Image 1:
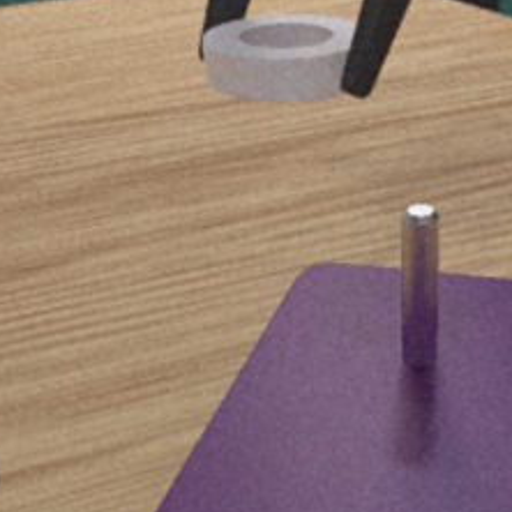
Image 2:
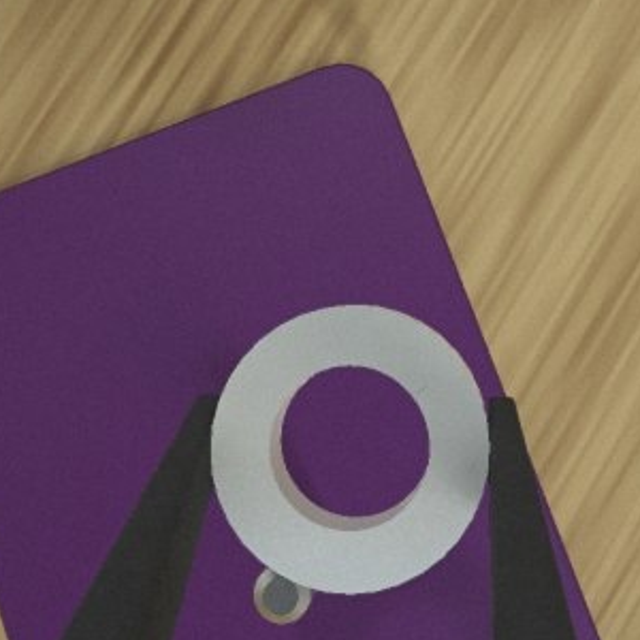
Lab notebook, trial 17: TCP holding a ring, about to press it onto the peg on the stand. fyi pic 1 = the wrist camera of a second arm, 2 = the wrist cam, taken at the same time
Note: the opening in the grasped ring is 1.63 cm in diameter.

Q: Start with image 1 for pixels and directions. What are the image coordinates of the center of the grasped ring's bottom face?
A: (288, 76)
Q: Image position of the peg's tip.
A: (420, 210)
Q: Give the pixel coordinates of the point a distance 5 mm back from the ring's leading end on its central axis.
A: (286, 48)
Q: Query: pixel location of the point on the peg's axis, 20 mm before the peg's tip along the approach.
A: (421, 114)
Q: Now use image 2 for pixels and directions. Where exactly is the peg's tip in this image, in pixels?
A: (280, 596)
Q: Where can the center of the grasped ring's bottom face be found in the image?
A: (356, 438)
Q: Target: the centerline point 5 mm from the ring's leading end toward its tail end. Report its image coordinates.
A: (351, 444)
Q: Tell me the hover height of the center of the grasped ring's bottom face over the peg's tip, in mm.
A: 32 mm
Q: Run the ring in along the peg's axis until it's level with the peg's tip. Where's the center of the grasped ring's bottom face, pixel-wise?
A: (378, 409)
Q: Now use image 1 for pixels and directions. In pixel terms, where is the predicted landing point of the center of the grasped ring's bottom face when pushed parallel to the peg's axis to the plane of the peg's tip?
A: (296, 240)
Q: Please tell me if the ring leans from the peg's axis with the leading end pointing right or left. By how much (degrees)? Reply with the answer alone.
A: left, 0.3°
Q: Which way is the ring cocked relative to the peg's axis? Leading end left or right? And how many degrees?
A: left, 0.3°
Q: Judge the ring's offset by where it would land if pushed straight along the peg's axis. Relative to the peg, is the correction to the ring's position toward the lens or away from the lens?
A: Away from the lens
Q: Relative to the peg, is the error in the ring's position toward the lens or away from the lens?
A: Toward the lens
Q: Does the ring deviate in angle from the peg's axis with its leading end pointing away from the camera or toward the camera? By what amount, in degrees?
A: toward, 0.1°
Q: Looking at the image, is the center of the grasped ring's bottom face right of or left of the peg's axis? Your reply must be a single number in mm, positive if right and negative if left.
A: -24
